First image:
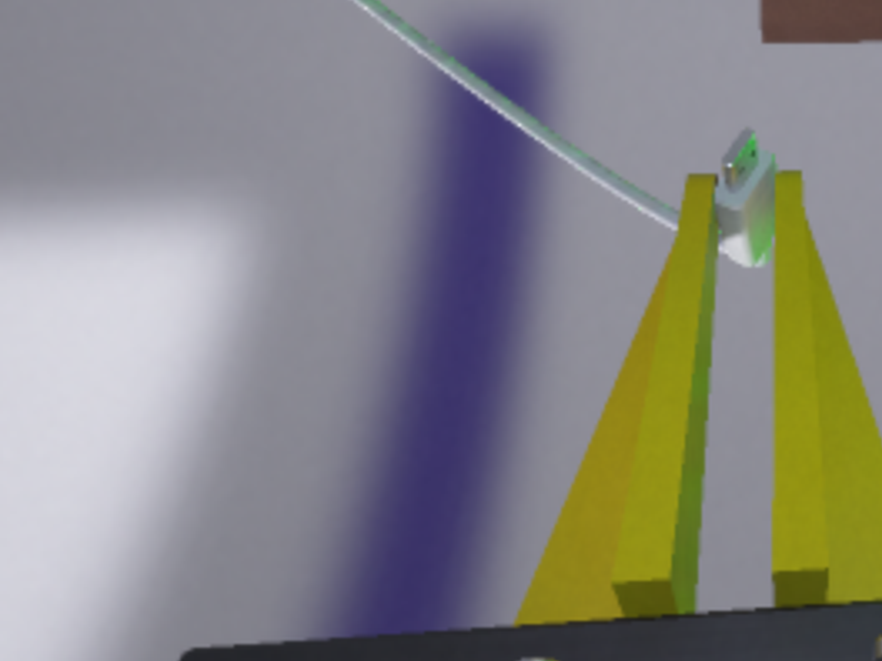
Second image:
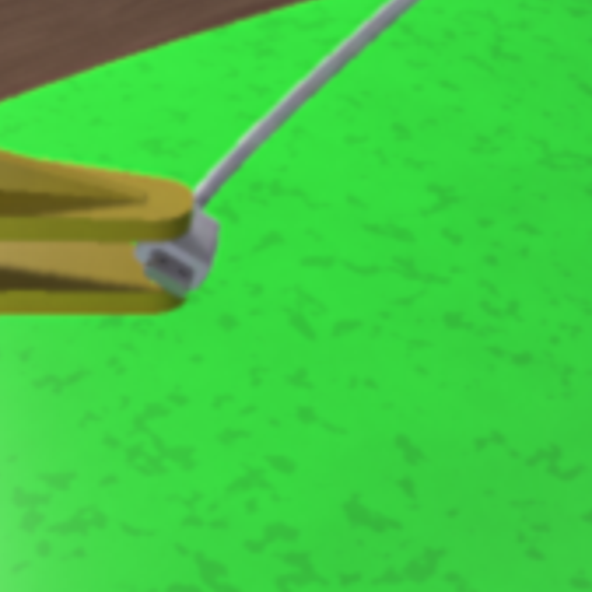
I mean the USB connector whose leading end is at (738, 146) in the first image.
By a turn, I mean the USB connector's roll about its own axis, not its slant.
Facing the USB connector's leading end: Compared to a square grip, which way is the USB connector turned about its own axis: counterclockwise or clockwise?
clockwise
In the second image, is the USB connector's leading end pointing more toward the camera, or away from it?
toward
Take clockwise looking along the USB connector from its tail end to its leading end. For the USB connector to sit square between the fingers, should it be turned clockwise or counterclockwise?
clockwise
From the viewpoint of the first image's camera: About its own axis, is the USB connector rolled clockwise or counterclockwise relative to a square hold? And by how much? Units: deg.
28.6 degrees clockwise
